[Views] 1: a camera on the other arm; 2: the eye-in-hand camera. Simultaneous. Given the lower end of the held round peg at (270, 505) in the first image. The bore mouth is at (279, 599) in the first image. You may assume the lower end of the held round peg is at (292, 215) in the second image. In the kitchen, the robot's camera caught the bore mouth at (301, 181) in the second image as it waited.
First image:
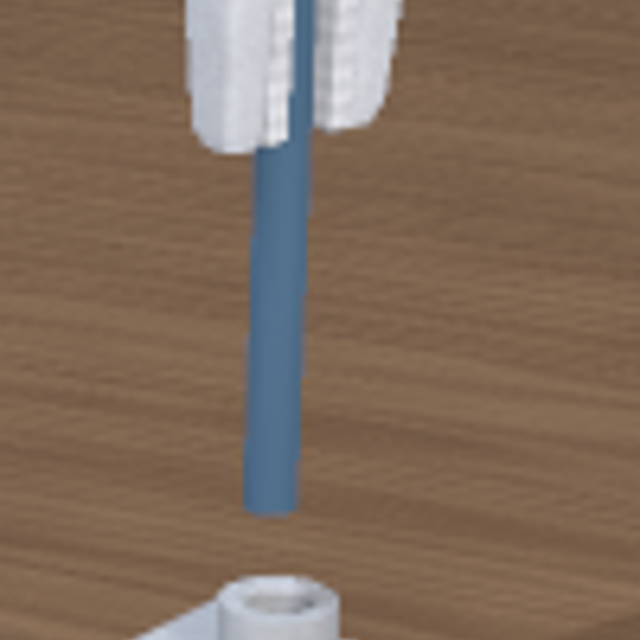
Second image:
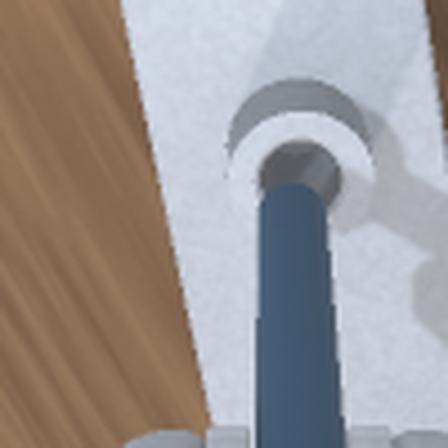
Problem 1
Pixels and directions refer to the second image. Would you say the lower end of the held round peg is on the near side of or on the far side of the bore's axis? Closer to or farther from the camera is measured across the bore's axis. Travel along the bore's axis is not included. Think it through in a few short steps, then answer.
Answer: The second image: tip at (292, 215), bore at (301, 181)
The first image: tip at (270, 505), bore at (279, 599)
Let g be the gap along the axis, d the offset away from the second image's camera, and s the offset to the right in the second image
s ≈ -0.7 mm
In the second image it looks 2.1 mm out along the axis: 0.36 g + 0.93 d + 0.01 s = 2.1
In the first image it looks 7.6 mm out along the axis: 0.92 g - 0.25 d + 0.3 s = 7.6
Solving: g = 8.2 mm, d = -0.9 mm
Answer: near side

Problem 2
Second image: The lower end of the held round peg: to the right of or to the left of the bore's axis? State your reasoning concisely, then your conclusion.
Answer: Tip at (292, 215), bore at (301, 181)
Gap along the axis ≈ 8.2 mm
Pushed straight in, it lands at (289, 169)
Its miss has a component of 10.7 px left
Scale that way ≈ 14.75 px/mm
Offset = 10.7 / 14.75 = 0.7 mm
Answer: left

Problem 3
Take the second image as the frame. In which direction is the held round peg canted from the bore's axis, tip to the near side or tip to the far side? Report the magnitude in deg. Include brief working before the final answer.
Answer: Tip at (292, 215)
30 mm back along its center line: (300, 438)
If it were straight, that would be at (306, 443)
The difference has a component of 5.5 px to the near side
At about 17.59 px/mm, that's 5.5 / 17.59 = 0.3 mm
Its rear end leans asin(0.3 / 30) = 1° that way, so its tip points to the far side
Answer: 1° to the far side
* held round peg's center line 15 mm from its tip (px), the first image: (276, 331)
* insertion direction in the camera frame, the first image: [0.01, 0.90, 0.44]
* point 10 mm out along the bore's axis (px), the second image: (305, 238)
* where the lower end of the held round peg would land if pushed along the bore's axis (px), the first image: (265, 598)

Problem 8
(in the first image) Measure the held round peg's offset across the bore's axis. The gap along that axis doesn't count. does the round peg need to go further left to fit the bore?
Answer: no

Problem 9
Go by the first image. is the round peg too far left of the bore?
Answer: yes
